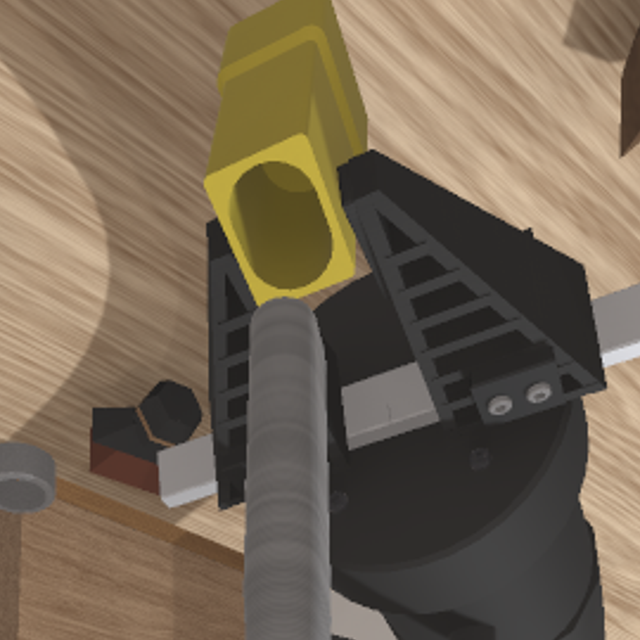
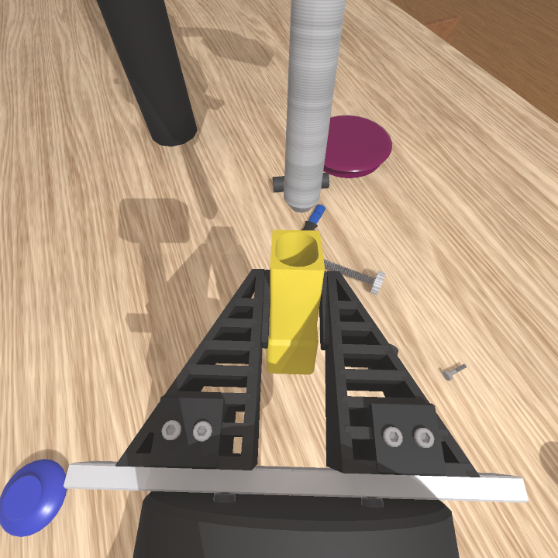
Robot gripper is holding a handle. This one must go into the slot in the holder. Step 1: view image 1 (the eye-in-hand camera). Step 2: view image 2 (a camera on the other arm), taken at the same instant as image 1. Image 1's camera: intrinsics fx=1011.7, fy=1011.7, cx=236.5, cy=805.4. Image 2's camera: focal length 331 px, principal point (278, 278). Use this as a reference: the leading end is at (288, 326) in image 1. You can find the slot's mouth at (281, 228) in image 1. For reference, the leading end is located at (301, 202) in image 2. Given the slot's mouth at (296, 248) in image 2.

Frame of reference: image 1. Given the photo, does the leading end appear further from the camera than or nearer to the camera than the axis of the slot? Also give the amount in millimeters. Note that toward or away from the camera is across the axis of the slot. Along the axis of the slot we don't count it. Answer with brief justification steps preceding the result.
Image 1: leading end at (288, 326), slot at (281, 228)
Image 2: leading end at (301, 202), slot at (296, 248)
Let g be the gap along the axis, d the offset away from image 1's camera, and s the offset to the right in image 1
s ≈ 2.9 mm
In image 1 it looks 13.4 mm out along the axis: 0.45 g + 0.89 d - 0.01 s = 13.4
In image 2 it looks 13.9 mm out along the axis: 0.82 g - 0.51 d - 0.25 s = 13.9
Solving: g = 20.7 mm, d = 4.6 mm
Final answer: 4.6 mm further

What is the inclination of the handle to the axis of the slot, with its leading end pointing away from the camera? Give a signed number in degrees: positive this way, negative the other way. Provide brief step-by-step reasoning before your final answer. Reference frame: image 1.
Leading end at (288, 326)
50 mm back along its center line: (288, 570)
If it were straight, that would be at (267, 538)
The difference has a component of 31.8 px further from the camera
At about 5.62 px/mm, that's 31.8 / 5.62 = 5.7 mm
Its tail end leans asin(5.7 / 50) = 7° that way, so its leading end points nearer to the camera
Final answer: -7

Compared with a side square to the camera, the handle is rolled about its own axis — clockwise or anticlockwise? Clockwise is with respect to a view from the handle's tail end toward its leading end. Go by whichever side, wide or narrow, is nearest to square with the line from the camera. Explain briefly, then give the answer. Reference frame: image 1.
Across its leading end, its midline runs from (269, 330) to (307, 321)
Square to the camera, that would run from (269, 326) to (307, 325)
So it's rolled about 14° anticlockwise
Final answer: Anticlockwise

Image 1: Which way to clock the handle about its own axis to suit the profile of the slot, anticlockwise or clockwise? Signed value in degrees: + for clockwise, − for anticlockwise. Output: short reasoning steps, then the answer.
Across its leading end, its midline runs from (269, 330) to (307, 321)
Matched to the slot, that would run from (270, 333) to (306, 319)
So it's rolled about 8° clockwise
Final answer: -8

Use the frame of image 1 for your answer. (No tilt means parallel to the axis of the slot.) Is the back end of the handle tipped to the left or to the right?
right

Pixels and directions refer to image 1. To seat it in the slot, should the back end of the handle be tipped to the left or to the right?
left

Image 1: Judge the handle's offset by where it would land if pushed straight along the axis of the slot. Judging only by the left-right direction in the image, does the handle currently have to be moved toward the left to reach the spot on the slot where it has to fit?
Yes
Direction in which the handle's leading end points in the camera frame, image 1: [0.02, -0.89, 0.45]
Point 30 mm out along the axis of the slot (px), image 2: (302, 165)
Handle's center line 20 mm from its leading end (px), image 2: (307, 138)
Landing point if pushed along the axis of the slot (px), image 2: (297, 257)
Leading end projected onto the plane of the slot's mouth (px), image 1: (295, 258)
